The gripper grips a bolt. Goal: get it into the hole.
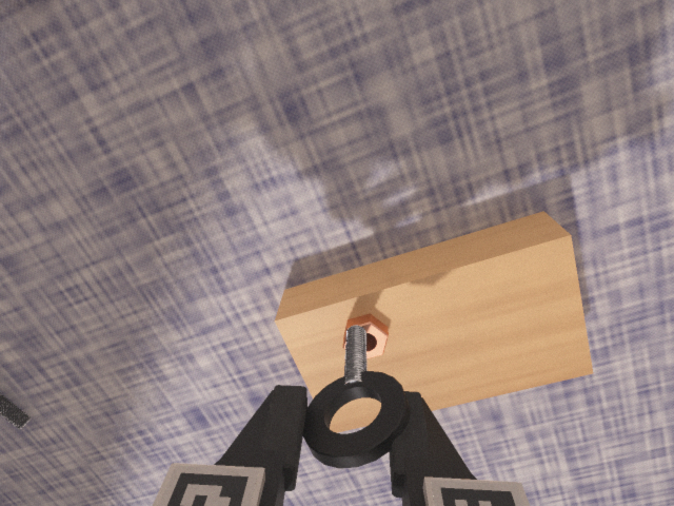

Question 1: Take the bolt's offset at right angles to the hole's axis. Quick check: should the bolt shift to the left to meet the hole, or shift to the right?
It should shift to the right.
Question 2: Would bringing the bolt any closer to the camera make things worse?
Yes
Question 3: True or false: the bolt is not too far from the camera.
True
